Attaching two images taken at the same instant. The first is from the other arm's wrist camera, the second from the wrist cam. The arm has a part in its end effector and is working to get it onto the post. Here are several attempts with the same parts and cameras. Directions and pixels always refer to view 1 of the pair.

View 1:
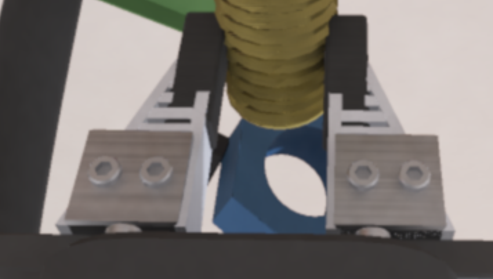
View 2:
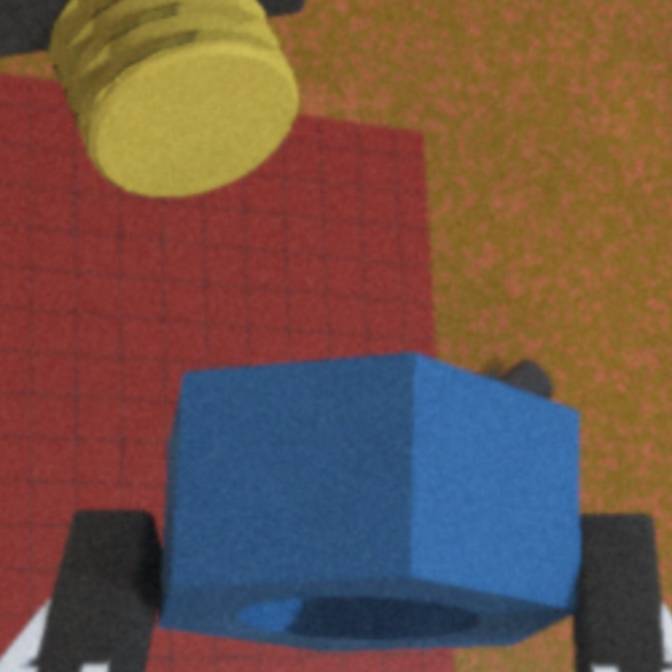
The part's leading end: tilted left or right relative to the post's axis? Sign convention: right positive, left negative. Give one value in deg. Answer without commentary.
20.2
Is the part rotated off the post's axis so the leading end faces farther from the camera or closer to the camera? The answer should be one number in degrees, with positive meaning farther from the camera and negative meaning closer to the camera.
-14.5

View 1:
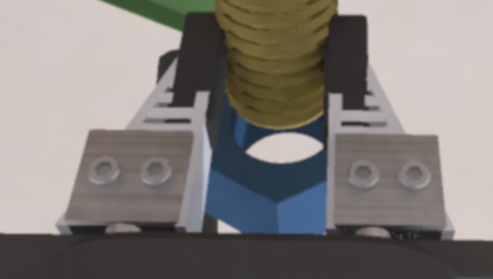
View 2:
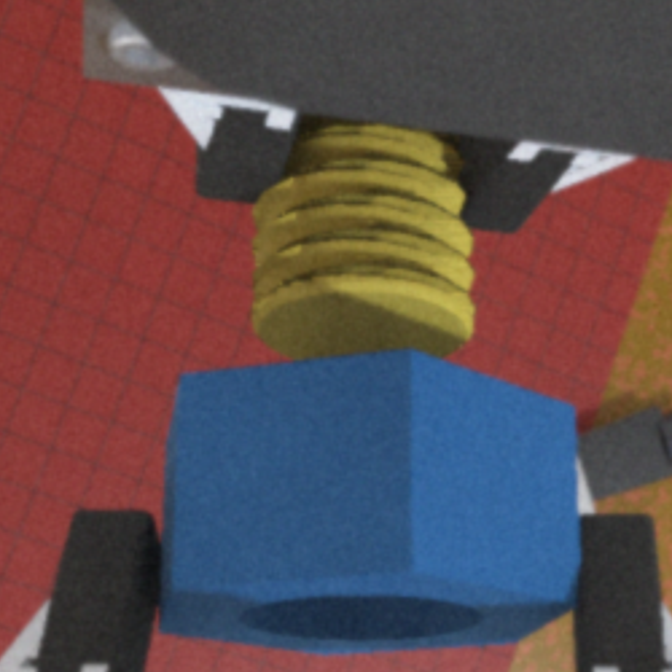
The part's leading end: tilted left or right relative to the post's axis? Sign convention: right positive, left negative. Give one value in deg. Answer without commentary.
0.0
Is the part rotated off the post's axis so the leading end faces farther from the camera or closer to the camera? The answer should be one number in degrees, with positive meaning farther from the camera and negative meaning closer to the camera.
0.0

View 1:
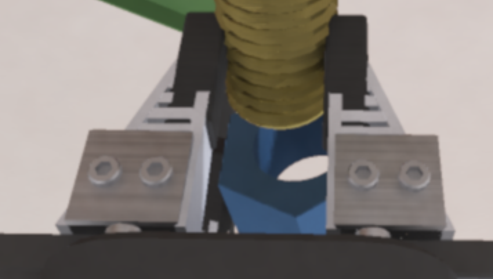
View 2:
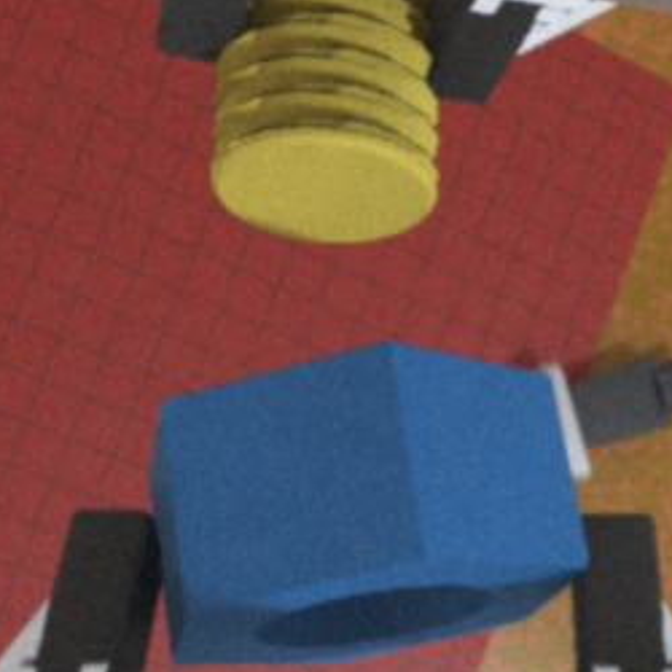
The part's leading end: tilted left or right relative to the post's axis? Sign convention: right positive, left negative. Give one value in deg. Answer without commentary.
-9.5
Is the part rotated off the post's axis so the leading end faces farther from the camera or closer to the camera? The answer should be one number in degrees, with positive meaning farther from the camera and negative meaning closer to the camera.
4.5

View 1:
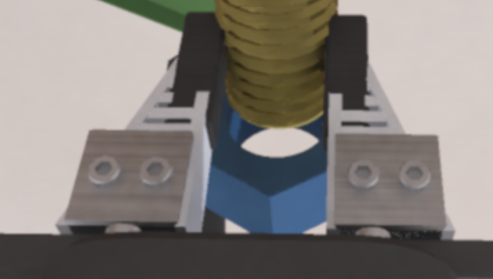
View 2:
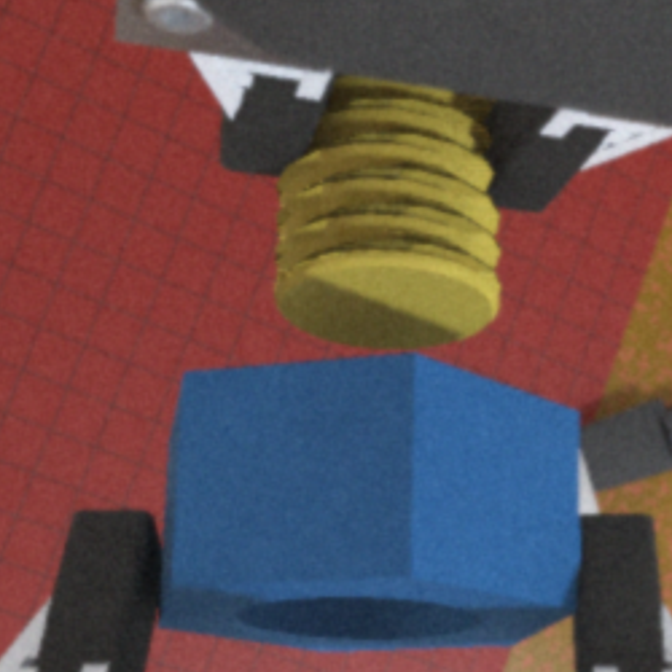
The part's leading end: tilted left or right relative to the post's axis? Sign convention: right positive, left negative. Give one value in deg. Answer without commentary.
0.3
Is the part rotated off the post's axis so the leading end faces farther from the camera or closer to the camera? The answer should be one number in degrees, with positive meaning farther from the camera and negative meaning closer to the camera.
-0.6

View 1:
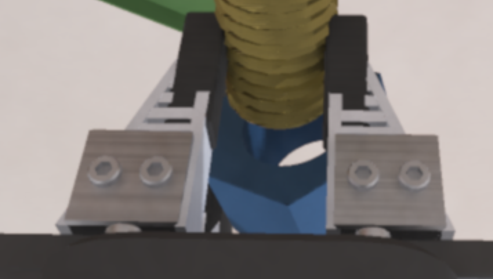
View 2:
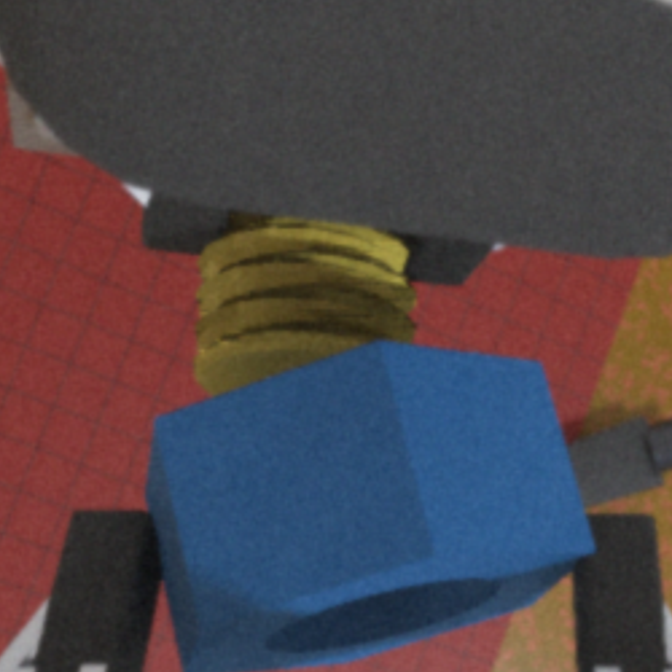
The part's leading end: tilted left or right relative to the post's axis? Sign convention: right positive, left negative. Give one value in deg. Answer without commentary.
-14.1
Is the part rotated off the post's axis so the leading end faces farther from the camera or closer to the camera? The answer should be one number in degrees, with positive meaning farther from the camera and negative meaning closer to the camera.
5.5
